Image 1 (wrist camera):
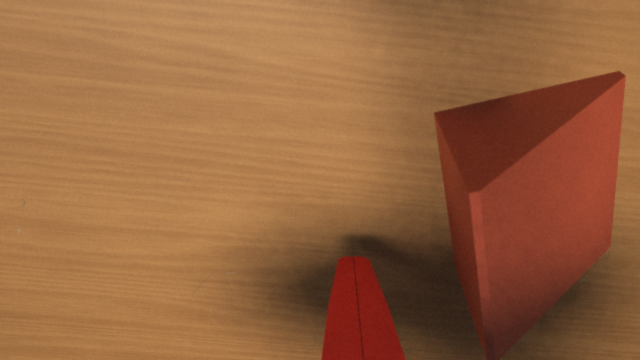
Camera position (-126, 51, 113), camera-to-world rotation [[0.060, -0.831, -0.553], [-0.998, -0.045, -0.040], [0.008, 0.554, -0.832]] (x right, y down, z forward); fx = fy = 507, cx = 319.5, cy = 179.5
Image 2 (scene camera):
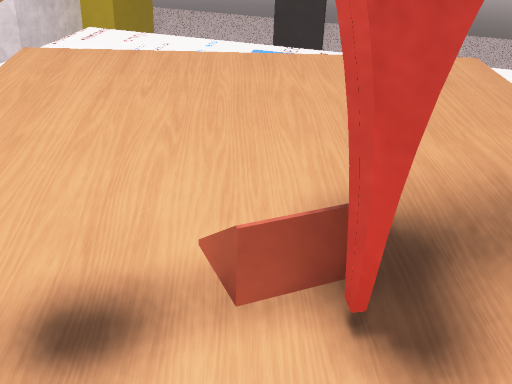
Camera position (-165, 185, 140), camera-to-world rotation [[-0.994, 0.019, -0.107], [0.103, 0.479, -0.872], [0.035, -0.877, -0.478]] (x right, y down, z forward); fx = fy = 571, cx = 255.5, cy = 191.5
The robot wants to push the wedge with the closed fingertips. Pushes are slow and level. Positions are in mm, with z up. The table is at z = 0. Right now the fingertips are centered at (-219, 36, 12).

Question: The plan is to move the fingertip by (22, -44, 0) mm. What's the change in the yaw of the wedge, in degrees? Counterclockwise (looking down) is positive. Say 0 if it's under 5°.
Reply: 0
